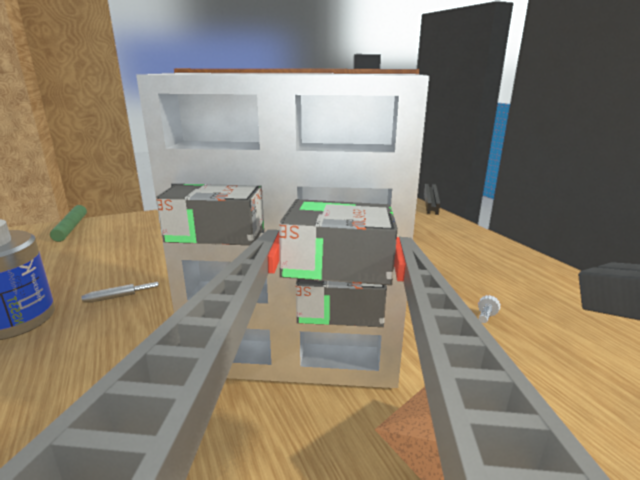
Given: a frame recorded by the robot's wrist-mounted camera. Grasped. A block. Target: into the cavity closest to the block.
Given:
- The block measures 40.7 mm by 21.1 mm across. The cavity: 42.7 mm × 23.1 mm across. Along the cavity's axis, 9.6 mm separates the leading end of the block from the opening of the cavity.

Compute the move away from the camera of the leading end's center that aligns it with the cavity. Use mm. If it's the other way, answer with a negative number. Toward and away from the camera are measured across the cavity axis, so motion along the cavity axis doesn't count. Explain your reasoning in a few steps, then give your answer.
Leading end at (341, 224), cavity at (343, 212)
Gap along the axis ≈ 9.6 mm
Pushed straight in, it lands at (342, 217)
Its miss has a component of 5.5 px away from the camera
Scale that way ≈ 2.06 px/mm
Offset = 5.5 / 2.06 = 2.7 mm
So: -2.7

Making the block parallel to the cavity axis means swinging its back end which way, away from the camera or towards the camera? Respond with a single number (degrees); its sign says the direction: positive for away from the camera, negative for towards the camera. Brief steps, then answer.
If it were straight, the block would be seen about 21° from end-on
It's seen about 16° from end-on
Its back end leans 21 - 16 = 5° towards the camera, so its leading end points away from the camera
So: +5

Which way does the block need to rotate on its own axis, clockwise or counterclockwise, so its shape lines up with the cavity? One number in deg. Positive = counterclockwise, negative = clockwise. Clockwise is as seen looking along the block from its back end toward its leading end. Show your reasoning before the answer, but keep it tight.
Across its leading end, its midline runs from (297, 222) to (386, 227)
Matched to the cavity, that would run from (297, 223) to (386, 226)
So it's rolled about 1° clockwise
So: +1

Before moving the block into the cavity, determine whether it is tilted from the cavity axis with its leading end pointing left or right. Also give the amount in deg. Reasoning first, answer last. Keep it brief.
Leading end at (341, 224)
30 mm back along its center line: (337, 246)
If it were straight, that would be at (338, 253)
The difference has a component of 1.7 px left
At about 2.69 px/mm, that's 1.7 / 2.69 = 0.6 mm
Its back end leans asin(0.6 / 30) = 1° that way, so its leading end points right
So: right, 1 degree
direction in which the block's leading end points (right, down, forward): [0.09, -0.30, 0.95]
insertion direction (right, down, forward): [0.08, -0.39, 0.92]
